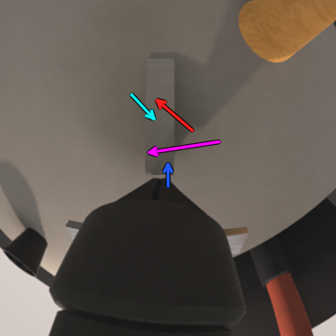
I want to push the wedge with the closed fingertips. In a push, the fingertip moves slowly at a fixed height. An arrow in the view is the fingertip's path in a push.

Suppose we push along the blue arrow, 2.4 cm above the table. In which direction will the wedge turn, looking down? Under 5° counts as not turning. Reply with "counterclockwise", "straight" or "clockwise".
straight
